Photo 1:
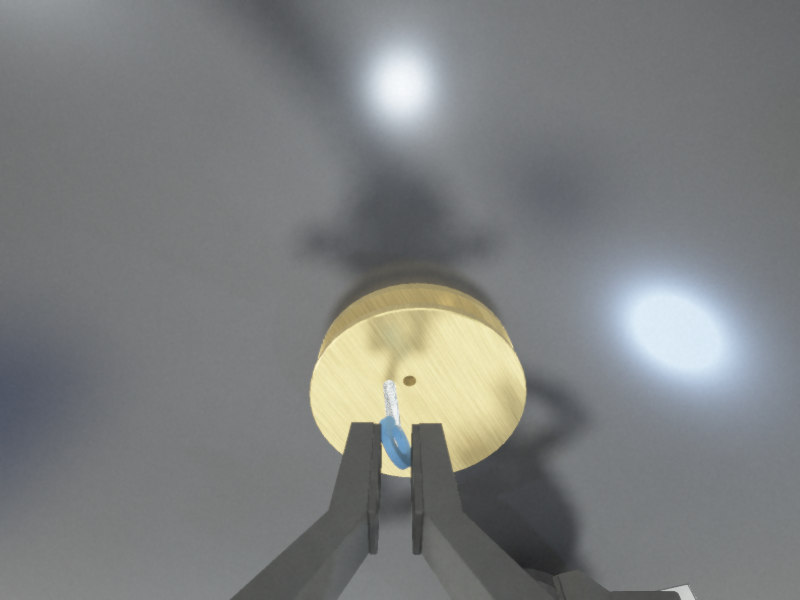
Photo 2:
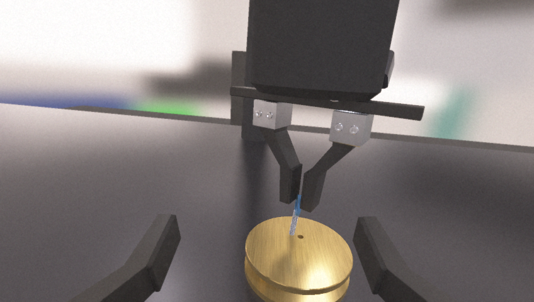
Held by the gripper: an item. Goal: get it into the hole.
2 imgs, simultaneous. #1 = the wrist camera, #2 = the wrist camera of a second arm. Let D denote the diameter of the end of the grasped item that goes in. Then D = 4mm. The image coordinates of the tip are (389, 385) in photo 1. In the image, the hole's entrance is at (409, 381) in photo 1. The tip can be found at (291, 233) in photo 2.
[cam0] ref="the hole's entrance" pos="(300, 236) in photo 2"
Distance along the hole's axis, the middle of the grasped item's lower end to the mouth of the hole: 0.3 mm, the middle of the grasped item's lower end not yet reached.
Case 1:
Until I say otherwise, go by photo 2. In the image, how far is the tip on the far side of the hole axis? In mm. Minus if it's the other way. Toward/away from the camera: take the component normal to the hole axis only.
+1
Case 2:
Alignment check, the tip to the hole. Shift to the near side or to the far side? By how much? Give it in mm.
1 mm to the near side
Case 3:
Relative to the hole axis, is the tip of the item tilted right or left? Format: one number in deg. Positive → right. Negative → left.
-5
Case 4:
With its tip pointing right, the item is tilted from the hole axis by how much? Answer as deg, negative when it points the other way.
-5
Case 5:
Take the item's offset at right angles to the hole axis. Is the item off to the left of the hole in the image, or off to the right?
It's off to the left.
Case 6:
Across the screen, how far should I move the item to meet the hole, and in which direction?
6 mm to the right
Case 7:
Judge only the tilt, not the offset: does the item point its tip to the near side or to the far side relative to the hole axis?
Far side
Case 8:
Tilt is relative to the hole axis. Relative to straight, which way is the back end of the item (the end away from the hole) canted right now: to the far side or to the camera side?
Camera side
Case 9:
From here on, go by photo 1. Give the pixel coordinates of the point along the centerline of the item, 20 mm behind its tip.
(394, 431)
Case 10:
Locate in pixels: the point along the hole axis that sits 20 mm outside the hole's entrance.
(410, 426)
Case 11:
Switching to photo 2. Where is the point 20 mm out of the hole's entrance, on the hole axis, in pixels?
(303, 211)
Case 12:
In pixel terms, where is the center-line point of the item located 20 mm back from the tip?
(296, 210)
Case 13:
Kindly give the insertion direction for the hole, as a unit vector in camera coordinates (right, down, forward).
[-0.07, 0.95, 0.30]
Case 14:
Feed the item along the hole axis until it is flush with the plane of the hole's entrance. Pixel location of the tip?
(291, 234)
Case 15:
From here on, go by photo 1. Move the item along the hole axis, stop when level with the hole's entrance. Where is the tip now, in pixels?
(389, 384)
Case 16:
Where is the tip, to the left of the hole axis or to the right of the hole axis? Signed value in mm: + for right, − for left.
-6
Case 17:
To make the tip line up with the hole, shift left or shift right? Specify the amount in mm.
6 mm right
